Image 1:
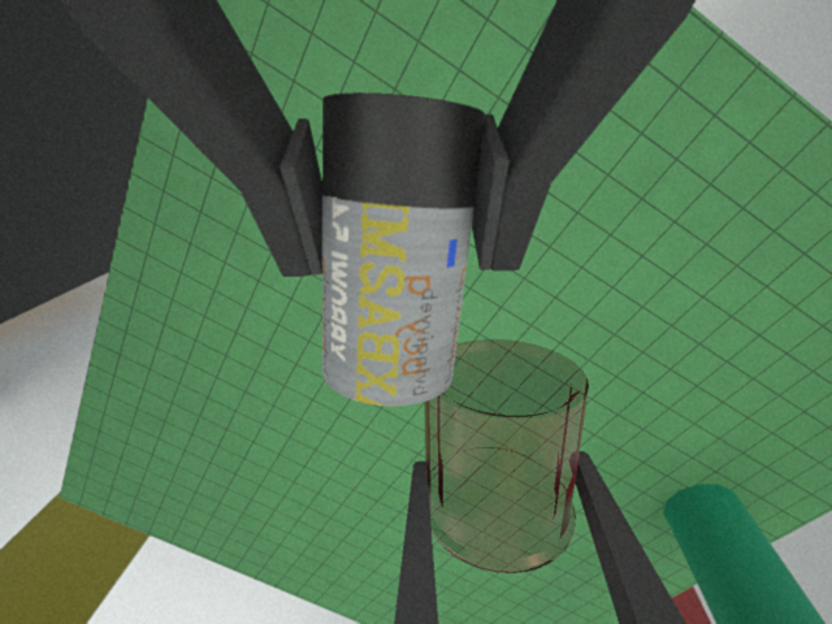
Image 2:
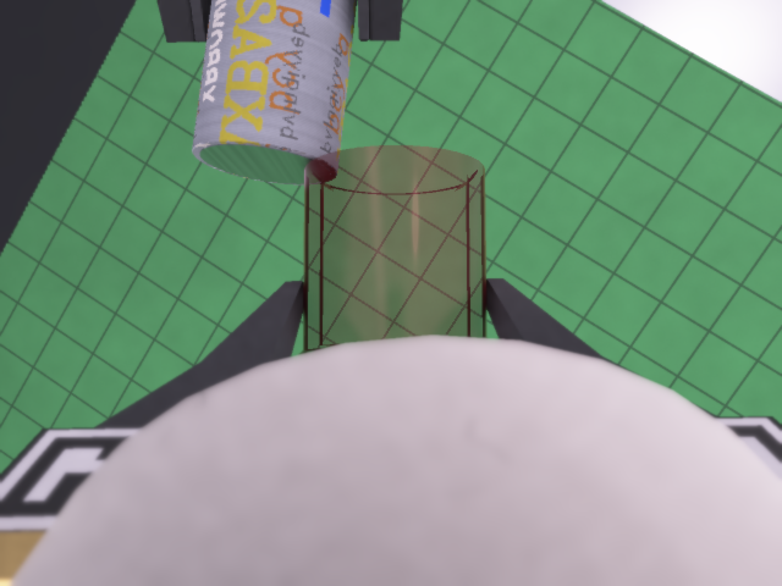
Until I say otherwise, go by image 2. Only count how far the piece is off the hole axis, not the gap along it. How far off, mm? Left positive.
30 mm
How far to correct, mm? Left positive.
-30 mm
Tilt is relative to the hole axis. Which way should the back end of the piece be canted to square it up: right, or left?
It should be canted left.
